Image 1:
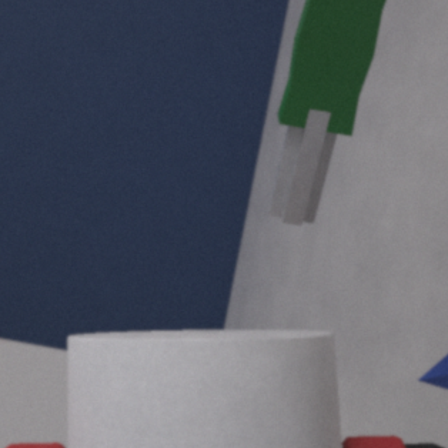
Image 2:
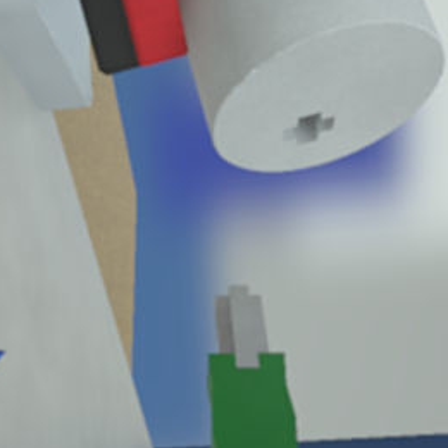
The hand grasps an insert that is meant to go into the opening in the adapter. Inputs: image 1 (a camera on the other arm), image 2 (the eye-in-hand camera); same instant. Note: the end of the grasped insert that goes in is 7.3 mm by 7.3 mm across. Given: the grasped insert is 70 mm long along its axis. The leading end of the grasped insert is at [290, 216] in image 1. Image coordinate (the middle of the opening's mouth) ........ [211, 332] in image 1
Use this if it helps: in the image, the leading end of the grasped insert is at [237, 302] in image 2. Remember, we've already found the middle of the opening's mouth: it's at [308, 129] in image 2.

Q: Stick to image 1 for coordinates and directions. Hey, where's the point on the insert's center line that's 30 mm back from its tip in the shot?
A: [335, 32]

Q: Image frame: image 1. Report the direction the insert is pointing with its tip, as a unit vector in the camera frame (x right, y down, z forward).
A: [-0.13, 0.91, 0.38]

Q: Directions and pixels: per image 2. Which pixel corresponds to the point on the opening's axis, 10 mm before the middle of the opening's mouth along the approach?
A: [327, 187]

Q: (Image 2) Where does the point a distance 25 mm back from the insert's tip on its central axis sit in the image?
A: [250, 417]

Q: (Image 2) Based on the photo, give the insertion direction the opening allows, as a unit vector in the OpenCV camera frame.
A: [-0.23, -0.93, 0.30]

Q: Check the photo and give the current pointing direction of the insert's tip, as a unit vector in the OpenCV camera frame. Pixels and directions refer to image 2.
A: [0.00, -0.65, 0.76]

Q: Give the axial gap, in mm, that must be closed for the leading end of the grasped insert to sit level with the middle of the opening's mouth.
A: 18.4 mm

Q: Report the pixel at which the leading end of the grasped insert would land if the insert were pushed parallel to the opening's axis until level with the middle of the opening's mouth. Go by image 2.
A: [209, 202]

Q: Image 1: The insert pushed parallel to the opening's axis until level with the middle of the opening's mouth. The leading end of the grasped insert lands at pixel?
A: [297, 328]

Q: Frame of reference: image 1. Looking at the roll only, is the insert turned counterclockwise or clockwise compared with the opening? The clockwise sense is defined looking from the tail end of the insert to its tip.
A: clockwise

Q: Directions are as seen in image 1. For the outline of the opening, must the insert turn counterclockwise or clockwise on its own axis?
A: counterclockwise

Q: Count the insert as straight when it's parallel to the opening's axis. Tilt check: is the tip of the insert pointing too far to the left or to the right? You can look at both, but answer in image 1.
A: left

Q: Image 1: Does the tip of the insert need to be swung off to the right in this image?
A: Yes.

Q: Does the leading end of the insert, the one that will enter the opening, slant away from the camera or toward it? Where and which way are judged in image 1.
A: away

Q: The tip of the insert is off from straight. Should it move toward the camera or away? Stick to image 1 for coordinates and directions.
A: toward

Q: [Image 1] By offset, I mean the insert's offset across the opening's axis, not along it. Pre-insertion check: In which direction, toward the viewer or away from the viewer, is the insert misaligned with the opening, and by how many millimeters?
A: Away from the viewer, 18.3 mm

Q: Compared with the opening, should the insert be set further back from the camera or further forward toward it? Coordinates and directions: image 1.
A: Further forward

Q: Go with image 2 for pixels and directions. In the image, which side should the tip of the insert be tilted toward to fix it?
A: Left

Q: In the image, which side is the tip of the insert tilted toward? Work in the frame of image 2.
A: Right
